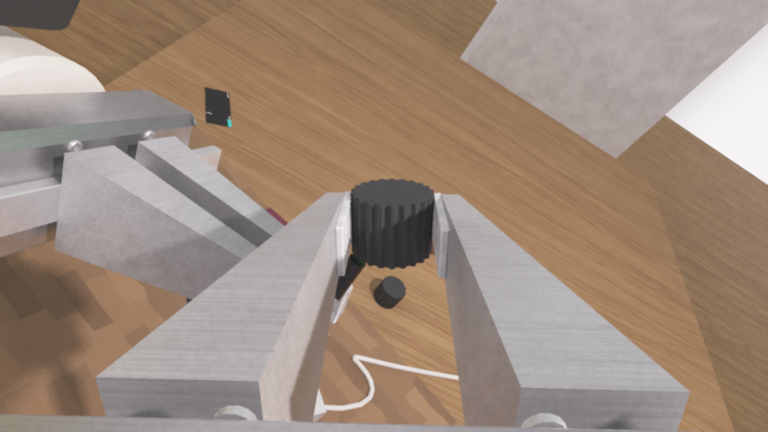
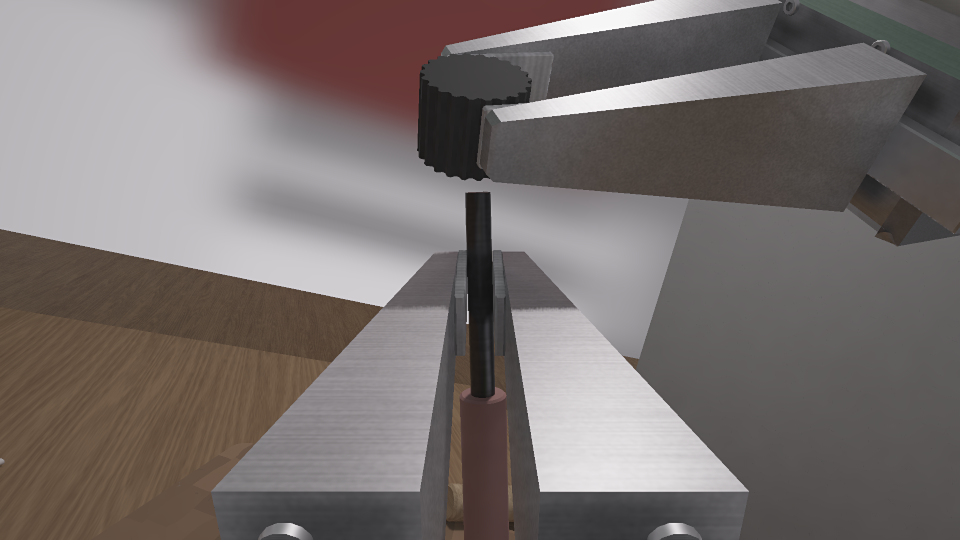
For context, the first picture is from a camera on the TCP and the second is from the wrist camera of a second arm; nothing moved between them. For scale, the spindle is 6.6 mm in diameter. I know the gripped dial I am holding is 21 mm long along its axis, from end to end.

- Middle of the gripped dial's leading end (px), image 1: (391, 250)
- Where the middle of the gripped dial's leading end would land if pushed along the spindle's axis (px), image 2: (469, 191)
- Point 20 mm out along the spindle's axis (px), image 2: (475, 111)
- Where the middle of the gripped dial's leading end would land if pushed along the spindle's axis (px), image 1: (375, 270)
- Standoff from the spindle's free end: 10 mm
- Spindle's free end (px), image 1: (357, 260)
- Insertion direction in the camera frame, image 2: [0.03, 0.99, 0.16]

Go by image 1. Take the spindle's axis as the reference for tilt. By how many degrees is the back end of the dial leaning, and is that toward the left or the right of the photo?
32.0°, toward the left.

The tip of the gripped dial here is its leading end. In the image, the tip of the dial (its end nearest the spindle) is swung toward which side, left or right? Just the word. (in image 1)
right
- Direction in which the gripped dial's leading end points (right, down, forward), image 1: [-0.01, 0.92, 0.38]

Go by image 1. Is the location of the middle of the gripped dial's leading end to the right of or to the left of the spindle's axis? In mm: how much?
7 mm right
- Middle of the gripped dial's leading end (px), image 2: (468, 152)
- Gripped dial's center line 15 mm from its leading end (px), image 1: (392, 208)
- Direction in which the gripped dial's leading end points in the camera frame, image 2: [-0.10, 0.75, 0.65]
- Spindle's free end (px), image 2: (477, 192)
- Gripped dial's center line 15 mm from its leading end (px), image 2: (474, 99)

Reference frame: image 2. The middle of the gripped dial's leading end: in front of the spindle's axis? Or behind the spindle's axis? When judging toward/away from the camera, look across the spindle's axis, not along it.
Behind

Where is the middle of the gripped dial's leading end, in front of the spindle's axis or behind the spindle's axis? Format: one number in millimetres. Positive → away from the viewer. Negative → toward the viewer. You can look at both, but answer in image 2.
7
